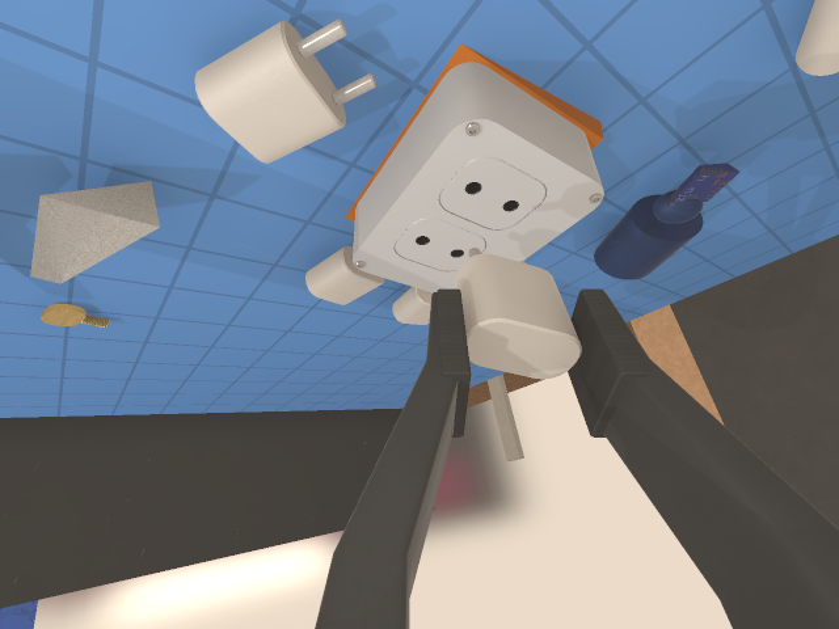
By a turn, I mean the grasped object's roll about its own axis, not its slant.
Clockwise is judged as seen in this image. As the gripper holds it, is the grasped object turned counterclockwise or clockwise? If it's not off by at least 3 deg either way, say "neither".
clockwise

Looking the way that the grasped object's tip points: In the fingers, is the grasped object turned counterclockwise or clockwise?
clockwise
